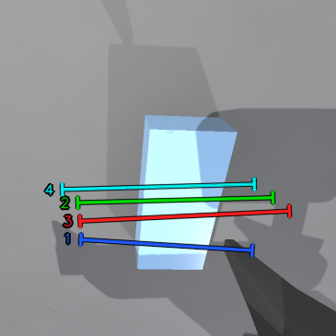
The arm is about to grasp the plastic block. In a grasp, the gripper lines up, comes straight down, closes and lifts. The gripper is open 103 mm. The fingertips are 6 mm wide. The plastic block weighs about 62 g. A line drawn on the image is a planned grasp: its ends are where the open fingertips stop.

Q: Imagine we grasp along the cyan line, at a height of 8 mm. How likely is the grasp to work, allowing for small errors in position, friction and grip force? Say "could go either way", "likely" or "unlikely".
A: likely
